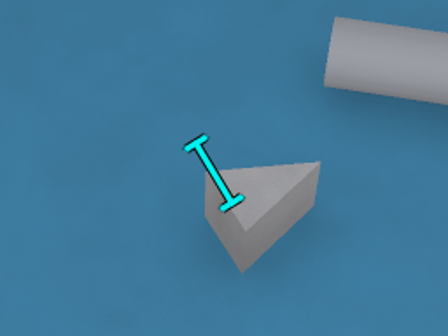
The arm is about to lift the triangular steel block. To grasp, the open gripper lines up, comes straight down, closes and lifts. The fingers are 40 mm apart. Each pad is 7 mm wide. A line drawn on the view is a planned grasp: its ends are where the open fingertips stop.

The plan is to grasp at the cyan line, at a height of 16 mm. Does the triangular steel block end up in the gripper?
No
